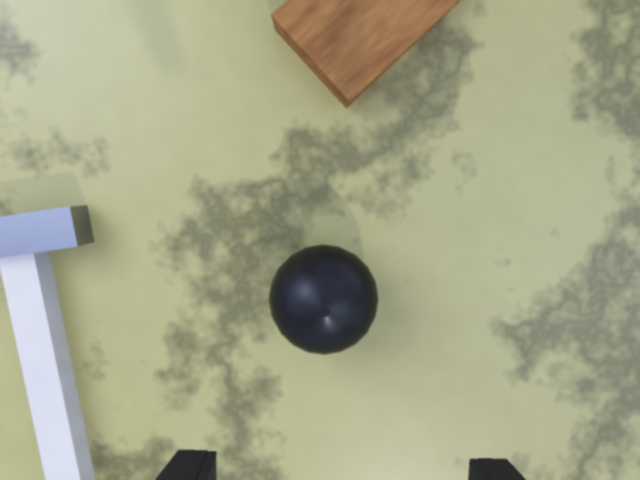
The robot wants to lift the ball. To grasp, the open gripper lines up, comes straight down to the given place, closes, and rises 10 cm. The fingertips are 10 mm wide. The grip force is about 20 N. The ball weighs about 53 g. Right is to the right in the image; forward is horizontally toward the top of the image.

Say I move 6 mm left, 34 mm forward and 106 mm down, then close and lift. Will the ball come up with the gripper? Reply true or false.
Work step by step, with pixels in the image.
Open fingertips: (245, 279) and (393, 284)
Their height above the table: 46 mm
Way in: clear.
The fingers overlap it by 8 mm from their tips.
They meet a corner or a slope.
That's too steep for friction to hold.
Answer: false

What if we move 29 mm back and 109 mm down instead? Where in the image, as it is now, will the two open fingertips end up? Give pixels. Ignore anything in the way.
(260, 404) and (402, 408)

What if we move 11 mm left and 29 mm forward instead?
(172, 366) and (429, 373)

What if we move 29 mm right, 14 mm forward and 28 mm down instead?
(320, 381) and (532, 388)
